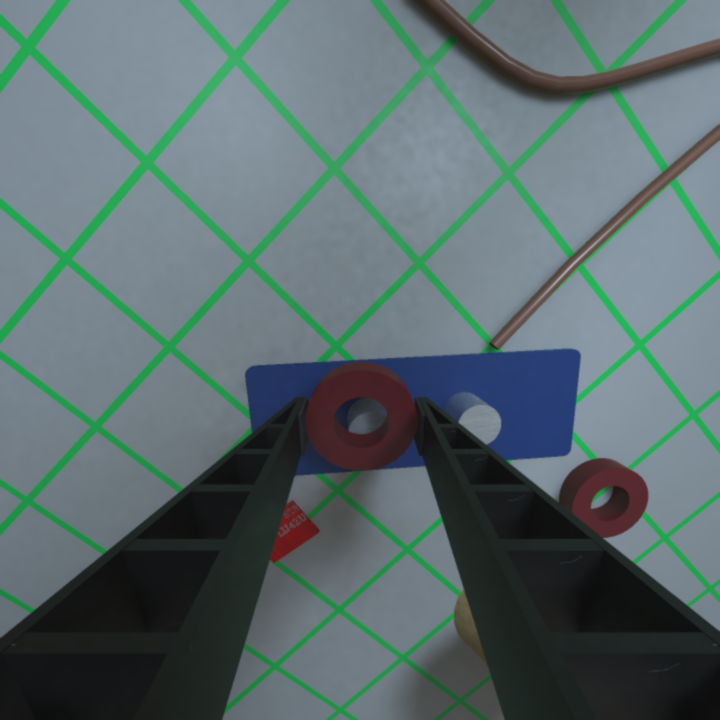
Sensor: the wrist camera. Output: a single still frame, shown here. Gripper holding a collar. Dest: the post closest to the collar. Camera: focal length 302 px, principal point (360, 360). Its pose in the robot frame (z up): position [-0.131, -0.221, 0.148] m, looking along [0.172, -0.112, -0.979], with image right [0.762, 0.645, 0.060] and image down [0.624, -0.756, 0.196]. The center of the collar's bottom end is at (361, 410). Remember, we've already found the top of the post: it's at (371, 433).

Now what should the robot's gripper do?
Swing the collar's rear end 4° right and 5° toward the camera, pivoting on its leading end. Move the collar 2.2 mm right and 13.2 mm away from the camera. Then push it straight on.
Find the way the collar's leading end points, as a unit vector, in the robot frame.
[-0.02, 0.11, -0.99]
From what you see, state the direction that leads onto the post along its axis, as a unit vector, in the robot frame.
[0.00, 0.00, -1.00]
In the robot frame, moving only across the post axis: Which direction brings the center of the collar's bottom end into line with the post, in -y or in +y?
-y
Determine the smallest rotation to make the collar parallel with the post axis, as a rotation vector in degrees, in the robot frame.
[-7, -1, 0]
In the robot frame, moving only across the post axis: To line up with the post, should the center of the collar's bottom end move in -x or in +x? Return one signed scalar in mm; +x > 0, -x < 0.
11.7
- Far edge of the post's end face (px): (375, 453)
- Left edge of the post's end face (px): (348, 437)
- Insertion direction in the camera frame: [-0.06, -0.20, 0.98]
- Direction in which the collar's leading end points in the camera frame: [0.00, -0.29, 0.96]
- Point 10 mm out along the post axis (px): (373, 443)
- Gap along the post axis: 5.2 mm
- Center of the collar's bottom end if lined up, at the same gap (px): (372, 438)
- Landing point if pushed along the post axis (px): (360, 406)
